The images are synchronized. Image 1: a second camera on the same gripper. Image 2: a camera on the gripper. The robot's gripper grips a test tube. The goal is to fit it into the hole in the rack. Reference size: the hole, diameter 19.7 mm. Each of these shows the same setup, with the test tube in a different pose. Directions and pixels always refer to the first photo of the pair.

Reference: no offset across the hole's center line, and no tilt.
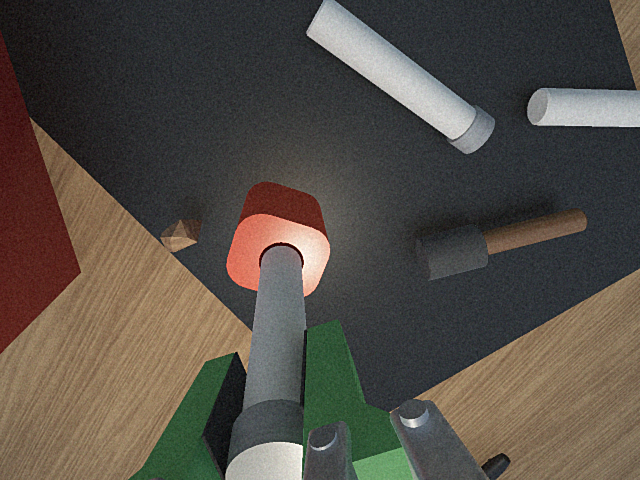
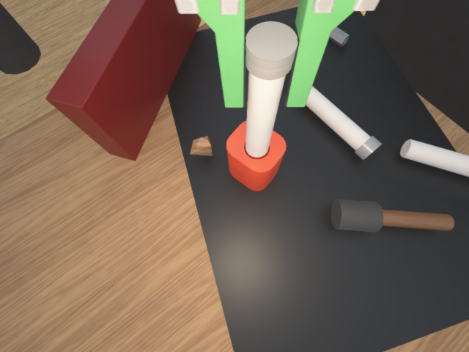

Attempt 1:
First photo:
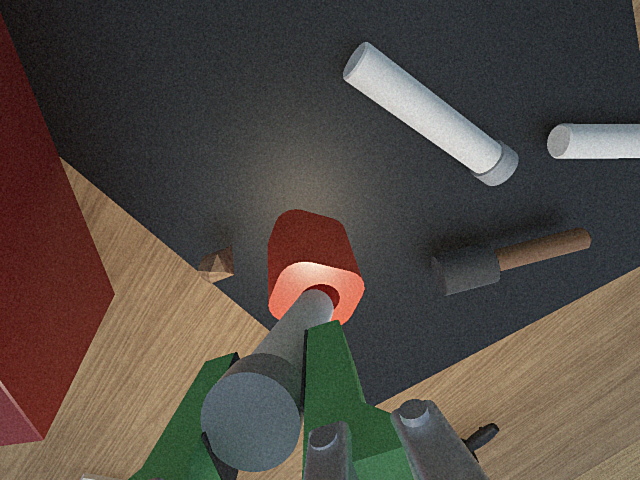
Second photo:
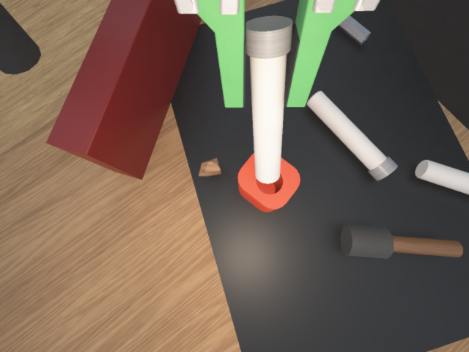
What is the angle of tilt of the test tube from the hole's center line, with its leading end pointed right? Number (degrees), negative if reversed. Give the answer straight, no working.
+9.7

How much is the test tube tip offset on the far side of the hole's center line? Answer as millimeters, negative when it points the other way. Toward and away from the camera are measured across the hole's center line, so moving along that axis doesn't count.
-3

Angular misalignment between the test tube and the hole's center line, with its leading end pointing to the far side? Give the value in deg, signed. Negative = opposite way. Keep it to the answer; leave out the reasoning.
+31.1
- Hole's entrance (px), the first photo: (319, 300)

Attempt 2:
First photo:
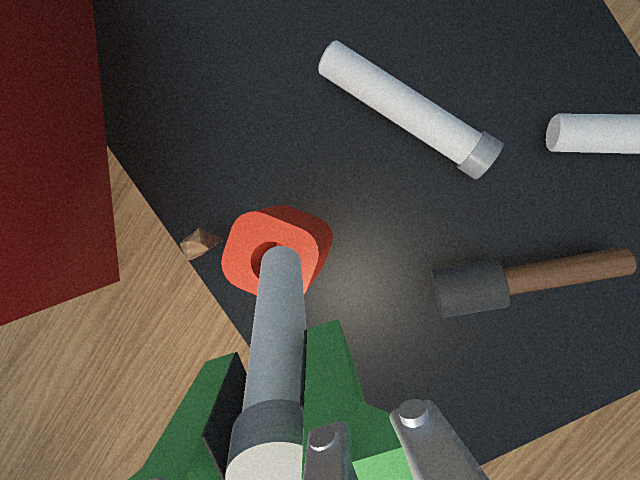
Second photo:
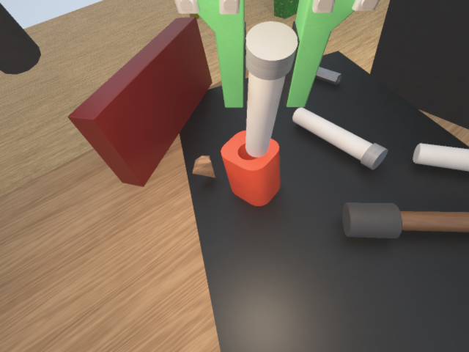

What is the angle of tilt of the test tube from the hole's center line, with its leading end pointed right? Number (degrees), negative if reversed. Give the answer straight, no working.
-13.5

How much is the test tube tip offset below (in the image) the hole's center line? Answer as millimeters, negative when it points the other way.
-1

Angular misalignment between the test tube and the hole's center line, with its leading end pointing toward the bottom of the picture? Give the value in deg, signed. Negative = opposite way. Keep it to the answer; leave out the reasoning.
-15.8
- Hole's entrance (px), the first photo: (271, 263)
